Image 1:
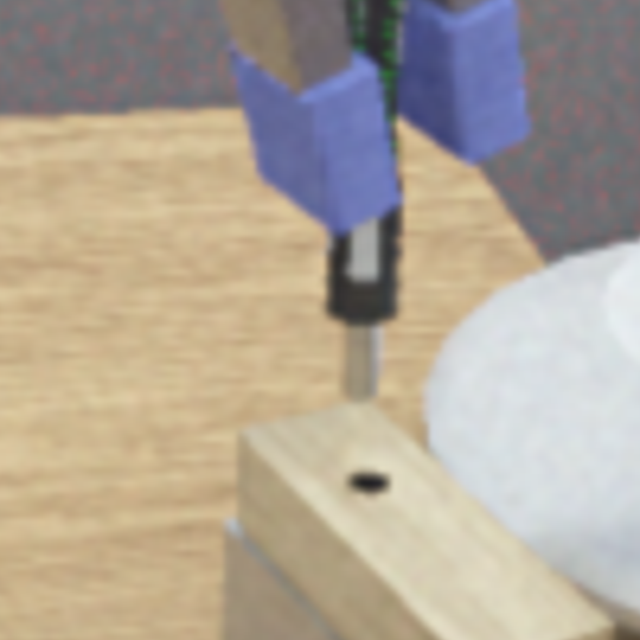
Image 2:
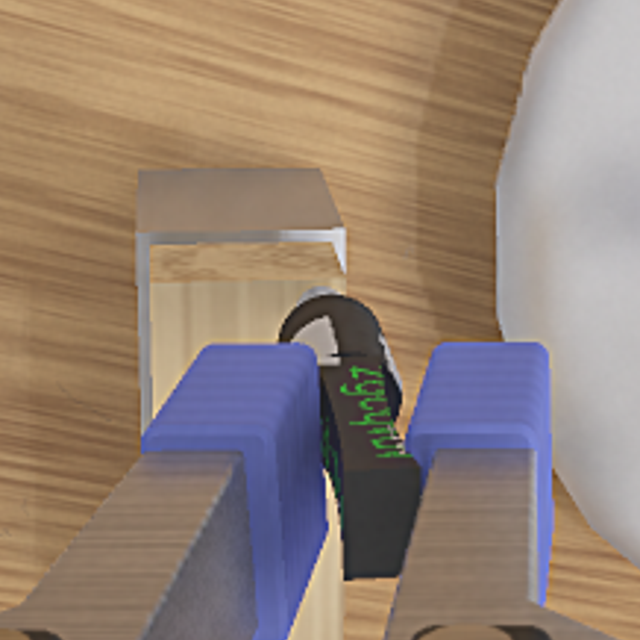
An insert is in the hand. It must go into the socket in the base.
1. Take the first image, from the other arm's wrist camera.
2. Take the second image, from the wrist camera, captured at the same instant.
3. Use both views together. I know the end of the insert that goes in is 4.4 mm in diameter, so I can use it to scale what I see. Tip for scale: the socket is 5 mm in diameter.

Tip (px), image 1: (359, 393)
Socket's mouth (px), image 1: (369, 482)
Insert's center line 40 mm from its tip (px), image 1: (369, 43)
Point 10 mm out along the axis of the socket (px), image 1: (374, 402)
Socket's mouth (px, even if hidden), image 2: (244, 448)
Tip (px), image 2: (320, 309)
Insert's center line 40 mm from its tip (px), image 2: (367, 474)
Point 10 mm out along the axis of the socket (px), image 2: (250, 492)
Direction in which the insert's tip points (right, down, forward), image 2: [-0.27, -0.25, 0.93]
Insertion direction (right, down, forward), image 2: [-0.28, -0.28, 0.92]
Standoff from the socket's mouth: 2 mm
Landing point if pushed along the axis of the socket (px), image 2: (318, 301)
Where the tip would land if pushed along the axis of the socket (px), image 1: (358, 411)

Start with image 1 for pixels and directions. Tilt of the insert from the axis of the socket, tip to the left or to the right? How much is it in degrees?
Right, 1°

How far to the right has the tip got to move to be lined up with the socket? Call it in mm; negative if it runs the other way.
2

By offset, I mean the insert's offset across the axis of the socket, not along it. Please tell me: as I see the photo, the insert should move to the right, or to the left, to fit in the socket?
To the right

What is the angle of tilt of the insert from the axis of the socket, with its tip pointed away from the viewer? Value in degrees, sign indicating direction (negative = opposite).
-1

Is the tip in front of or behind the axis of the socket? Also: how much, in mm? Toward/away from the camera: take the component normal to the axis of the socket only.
Behind, 15 mm

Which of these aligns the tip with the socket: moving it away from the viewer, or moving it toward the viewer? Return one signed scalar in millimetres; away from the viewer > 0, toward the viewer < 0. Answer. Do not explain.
-15

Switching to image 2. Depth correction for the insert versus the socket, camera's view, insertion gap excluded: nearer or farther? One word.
farther

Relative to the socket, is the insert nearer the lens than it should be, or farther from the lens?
Nearer
